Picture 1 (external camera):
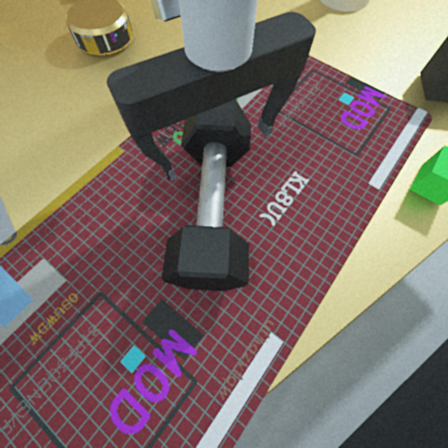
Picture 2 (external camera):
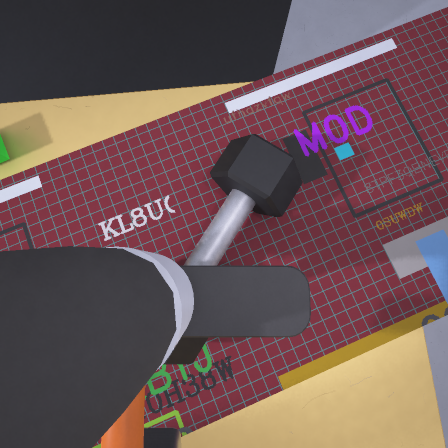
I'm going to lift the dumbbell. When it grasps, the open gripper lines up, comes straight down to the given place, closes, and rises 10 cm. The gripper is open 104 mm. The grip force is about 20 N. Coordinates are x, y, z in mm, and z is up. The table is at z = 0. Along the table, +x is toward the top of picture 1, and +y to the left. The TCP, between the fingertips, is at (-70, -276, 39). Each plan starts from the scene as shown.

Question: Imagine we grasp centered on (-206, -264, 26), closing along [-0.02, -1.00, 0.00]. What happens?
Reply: It swings in the fingers, since they grip too far from its center of mass.

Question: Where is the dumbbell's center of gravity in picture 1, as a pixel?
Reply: (212, 190)

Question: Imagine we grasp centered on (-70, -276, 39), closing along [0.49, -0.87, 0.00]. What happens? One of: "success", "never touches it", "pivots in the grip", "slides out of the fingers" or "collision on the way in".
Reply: slides out of the fingers

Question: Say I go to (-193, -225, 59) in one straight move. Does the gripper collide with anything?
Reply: Yes.

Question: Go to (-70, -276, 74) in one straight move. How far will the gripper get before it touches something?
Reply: All the way
